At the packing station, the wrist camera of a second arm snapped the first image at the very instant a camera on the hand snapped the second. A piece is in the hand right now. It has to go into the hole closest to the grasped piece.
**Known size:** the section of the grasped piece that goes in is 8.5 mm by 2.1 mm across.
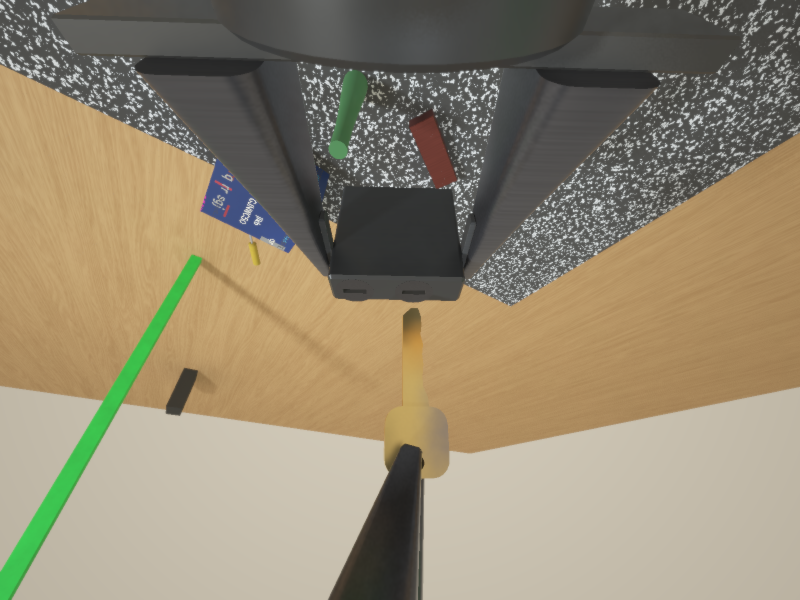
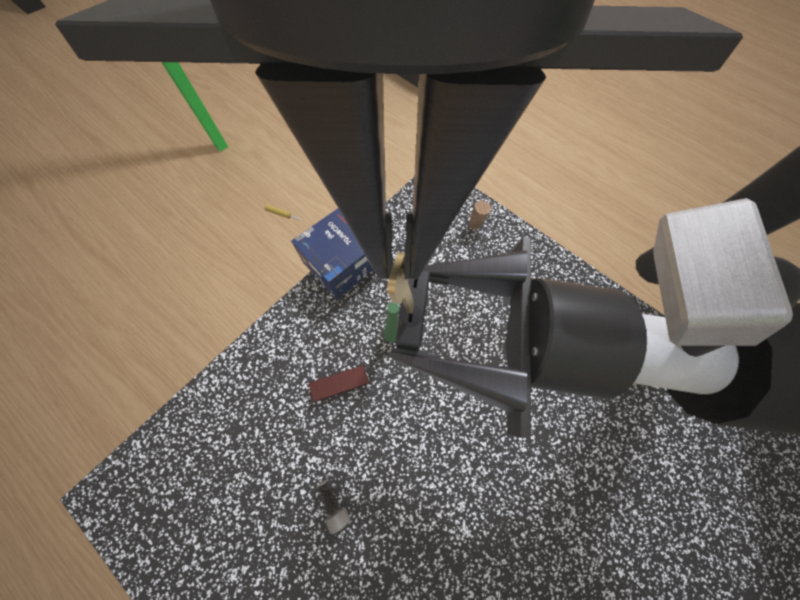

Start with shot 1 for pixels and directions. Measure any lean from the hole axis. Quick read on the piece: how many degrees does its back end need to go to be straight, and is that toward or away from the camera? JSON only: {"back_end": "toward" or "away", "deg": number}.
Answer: {"back_end": "toward", "deg": 9}

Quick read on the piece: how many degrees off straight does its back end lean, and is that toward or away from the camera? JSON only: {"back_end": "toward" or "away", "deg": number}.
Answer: {"back_end": "away", "deg": 9}

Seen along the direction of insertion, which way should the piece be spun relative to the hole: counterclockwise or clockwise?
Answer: It should be spun counterclockwise.

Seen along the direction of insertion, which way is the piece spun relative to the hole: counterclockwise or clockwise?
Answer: It's spun clockwise.

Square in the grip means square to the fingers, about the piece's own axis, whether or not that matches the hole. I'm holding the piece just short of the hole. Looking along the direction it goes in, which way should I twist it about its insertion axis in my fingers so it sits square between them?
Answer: Counterclockwise

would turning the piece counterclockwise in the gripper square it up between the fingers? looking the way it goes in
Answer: yes

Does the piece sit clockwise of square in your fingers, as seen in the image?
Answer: Yes
